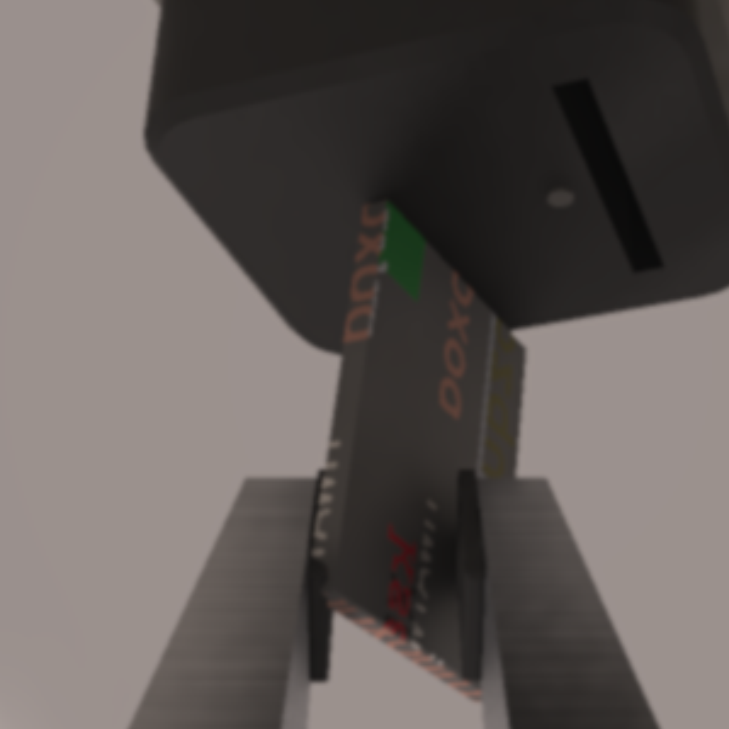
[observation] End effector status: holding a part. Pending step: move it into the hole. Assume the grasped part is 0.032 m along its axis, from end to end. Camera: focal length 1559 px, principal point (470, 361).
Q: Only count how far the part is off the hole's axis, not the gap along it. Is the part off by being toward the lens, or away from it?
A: Away from the lens, 11.8 mm.

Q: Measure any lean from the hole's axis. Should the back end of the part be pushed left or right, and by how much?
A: Right, 5°

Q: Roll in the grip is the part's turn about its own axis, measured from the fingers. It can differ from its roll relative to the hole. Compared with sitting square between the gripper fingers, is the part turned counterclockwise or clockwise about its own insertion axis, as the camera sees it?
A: Counterclockwise

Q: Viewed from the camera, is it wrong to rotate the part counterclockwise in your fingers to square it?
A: Yes

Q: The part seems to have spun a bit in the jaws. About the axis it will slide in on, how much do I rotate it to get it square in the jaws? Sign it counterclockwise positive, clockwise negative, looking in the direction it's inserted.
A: -31°

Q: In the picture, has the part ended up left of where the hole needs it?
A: Yes

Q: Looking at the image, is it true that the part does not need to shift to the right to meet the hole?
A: No

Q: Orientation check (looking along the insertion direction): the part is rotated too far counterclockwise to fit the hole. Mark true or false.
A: True
